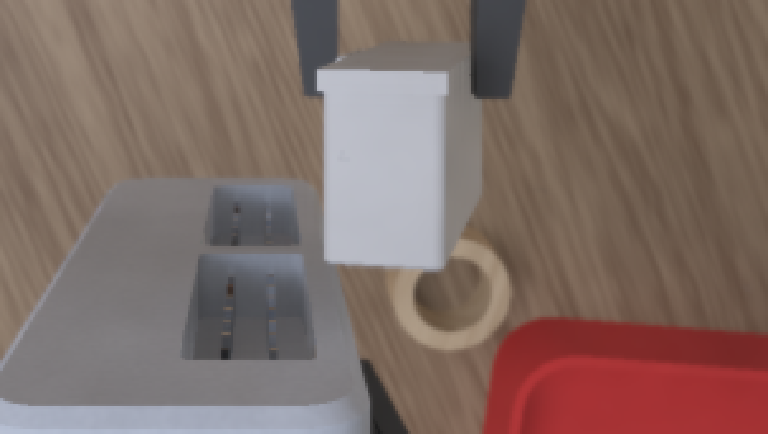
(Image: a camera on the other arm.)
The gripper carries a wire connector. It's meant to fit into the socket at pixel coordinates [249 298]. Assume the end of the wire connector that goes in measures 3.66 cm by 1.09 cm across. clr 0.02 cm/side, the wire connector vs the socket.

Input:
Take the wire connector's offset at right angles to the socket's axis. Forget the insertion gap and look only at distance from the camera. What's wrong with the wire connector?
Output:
Too far from the camera.

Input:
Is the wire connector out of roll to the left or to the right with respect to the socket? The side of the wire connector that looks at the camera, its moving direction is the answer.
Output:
Left

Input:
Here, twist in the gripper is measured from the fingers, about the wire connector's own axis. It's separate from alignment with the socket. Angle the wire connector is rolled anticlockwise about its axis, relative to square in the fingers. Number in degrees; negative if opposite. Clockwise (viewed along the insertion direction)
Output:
-11

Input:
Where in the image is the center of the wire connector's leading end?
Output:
(411, 225)

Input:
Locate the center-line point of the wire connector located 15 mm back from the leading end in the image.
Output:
(412, 78)

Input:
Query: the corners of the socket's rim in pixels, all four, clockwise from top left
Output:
(199, 253), (302, 253), (318, 360), (178, 360)

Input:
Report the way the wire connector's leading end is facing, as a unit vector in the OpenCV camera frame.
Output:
[0.00, 1.00, 0.04]

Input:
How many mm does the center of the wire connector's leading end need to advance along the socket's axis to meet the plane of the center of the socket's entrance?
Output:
4.9 mm

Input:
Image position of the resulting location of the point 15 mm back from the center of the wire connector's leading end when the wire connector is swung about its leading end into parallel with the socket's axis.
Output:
(412, 78)

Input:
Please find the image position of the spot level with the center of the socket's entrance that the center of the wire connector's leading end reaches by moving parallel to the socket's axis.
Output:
(411, 273)
